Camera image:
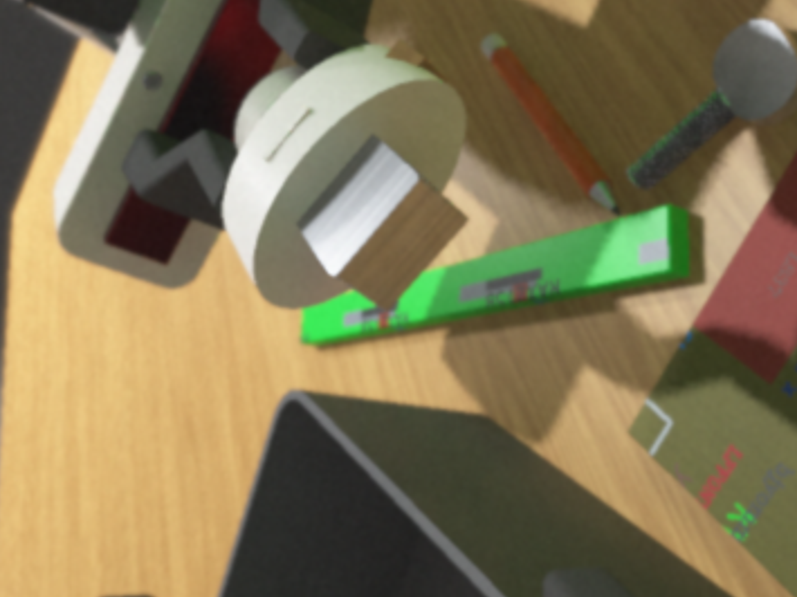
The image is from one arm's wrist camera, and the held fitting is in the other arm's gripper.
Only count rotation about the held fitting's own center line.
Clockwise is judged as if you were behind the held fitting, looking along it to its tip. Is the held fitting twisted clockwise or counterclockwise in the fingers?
counterclockwise
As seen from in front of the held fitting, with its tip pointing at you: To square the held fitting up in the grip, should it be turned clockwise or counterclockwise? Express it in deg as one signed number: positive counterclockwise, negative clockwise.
13
